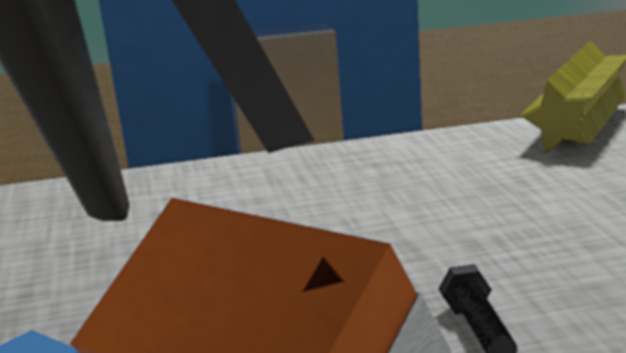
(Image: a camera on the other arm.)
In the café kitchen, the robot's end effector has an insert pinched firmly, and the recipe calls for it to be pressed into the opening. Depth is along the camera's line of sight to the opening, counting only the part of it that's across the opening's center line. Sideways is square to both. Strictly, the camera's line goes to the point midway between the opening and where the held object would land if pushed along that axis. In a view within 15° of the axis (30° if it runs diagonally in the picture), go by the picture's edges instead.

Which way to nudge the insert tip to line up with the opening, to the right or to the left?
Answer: left
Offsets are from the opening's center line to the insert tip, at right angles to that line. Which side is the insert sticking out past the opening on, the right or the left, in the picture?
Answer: right
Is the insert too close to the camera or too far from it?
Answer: Too far
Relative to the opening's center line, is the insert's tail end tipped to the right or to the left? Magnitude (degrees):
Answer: 0°
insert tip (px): [292, 137]
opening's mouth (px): [323, 276]
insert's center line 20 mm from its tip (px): [248, 63]
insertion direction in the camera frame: [0.31, 0.57, 0.76]
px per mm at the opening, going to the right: 4.5
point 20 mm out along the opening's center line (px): [287, 222]
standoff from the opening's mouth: 35.4 mm
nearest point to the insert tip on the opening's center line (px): [255, 174]
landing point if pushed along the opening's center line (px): [354, 242]
